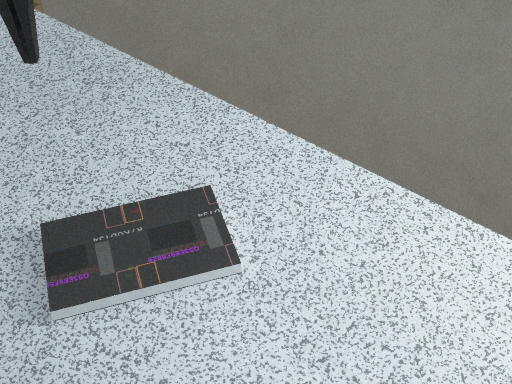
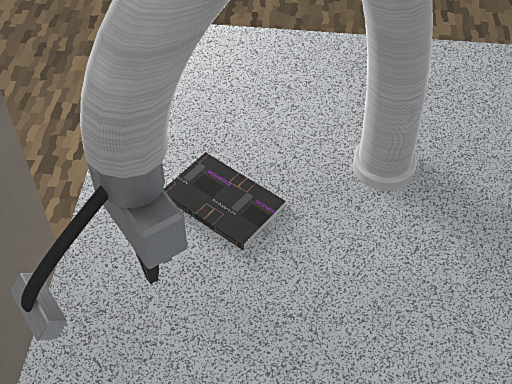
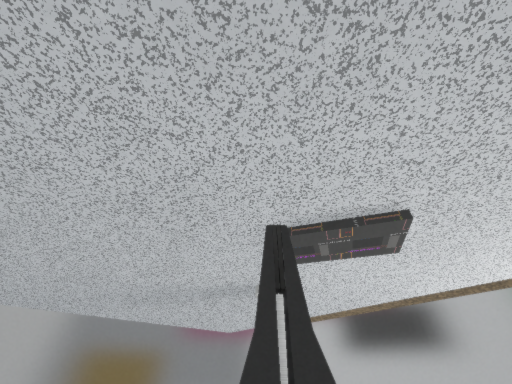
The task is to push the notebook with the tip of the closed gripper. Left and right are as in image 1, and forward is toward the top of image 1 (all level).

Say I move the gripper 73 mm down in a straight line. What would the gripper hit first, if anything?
Nothing
